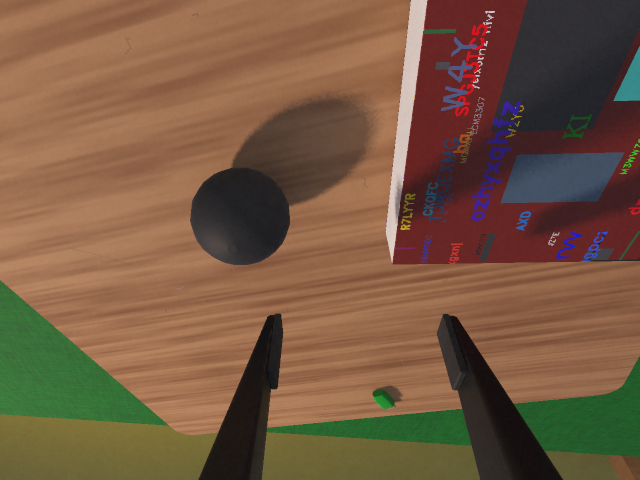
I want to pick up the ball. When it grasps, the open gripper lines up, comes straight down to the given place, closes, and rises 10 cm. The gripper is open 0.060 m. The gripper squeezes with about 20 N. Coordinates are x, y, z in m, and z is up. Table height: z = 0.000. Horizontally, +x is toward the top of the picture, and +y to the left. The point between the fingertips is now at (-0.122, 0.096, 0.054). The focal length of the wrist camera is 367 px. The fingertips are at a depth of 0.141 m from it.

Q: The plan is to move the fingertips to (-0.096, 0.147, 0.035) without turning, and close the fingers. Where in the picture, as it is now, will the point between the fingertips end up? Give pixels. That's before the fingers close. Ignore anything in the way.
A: (226, 239)

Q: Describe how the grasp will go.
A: It slips out of the fingers as they lift.

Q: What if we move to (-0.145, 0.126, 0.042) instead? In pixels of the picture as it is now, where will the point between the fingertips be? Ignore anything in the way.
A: (289, 331)

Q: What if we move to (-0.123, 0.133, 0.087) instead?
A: (250, 409)
